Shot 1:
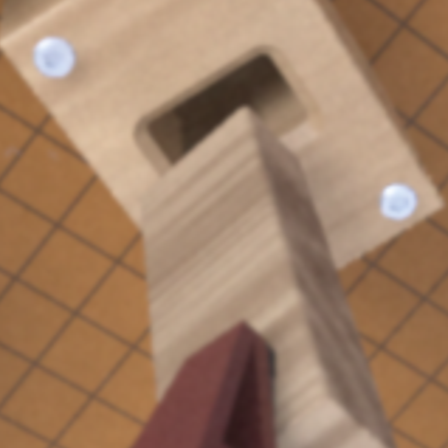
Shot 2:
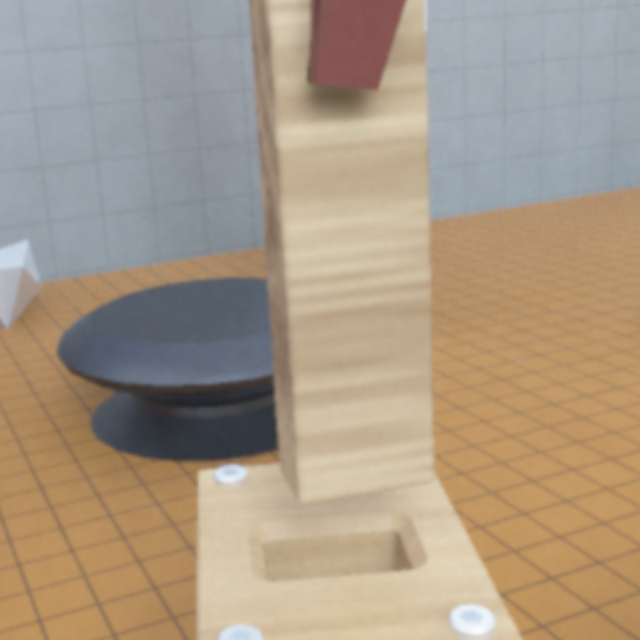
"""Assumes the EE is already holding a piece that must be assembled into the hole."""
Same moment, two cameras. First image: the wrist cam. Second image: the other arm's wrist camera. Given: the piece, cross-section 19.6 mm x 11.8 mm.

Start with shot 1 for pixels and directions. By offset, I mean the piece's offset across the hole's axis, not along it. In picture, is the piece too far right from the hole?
No
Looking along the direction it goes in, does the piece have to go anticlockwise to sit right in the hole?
No
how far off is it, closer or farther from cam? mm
farther, 2.8 mm
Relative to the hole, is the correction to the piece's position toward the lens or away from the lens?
Toward the lens
